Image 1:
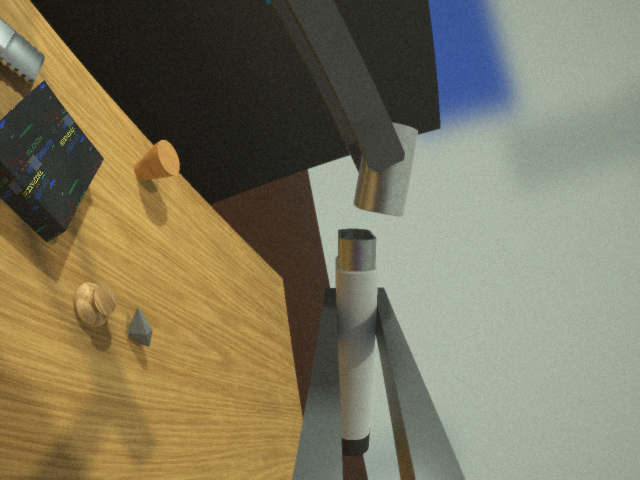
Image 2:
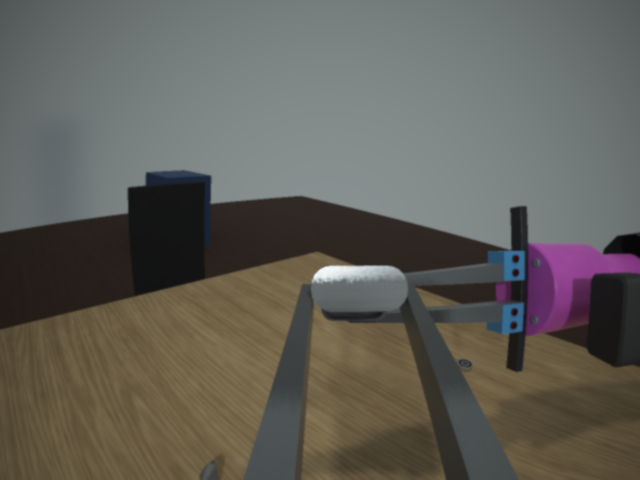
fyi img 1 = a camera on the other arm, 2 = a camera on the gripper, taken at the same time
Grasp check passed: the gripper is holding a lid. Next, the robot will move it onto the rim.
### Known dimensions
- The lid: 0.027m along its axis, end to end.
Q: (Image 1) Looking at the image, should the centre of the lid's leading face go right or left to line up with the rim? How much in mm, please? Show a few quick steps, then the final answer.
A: Leading end at (376, 210), rim at (355, 233)
Gap along the axis ≈ 8.0 mm
Pushed straight on, it lands at (375, 233)
Its miss has a component of 20.1 px right
Scale that way ≈ 2.94 px/mm
Offset = 20.1 / 2.94 = 6.8 mm
So: left, 6.8 mm

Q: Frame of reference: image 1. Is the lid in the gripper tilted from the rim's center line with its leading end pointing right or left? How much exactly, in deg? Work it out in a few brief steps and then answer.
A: Leading end at (376, 210)
10 mm back along its center line: (381, 181)
If it were straight, that would be at (376, 180)
The difference has a component of 4.9 px right
At about 2.97 px/mm, that's 4.9 / 2.97 = 1.6 mm
Its tail end leans asin(1.6 / 10) = 9° that way, so its leading end points left
So: left, 9°

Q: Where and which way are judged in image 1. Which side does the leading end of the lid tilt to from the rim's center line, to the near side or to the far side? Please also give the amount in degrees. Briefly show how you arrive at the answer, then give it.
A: If it were straight, the lid would be seen about 86° from end-on
It's seen about 87° from end-on
Its tail end leans 87 - 86 = 1° to the far side, so its leading end points to the near side
So: near side, 1°

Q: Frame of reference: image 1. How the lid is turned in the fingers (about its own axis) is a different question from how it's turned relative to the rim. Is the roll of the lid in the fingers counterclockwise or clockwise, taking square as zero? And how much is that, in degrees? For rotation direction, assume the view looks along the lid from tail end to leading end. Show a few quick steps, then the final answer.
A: Across its leading end, its midline runs from (355, 206) to (397, 214)
Square in the fingers, that would run from (355, 206) to (397, 214)
So it's rolled about 0°
So: 0°
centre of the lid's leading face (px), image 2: (354, 293)
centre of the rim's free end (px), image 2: (354, 307)
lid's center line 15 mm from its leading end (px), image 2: (357, 291)
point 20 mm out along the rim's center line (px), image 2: (358, 315)
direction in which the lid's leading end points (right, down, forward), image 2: [0.01, 0.18, 0.98]
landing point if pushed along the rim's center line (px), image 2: (353, 291)

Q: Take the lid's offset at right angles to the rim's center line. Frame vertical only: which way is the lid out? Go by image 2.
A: Toward the top

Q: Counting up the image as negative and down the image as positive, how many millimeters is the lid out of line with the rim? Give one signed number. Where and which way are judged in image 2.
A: -6.9 mm
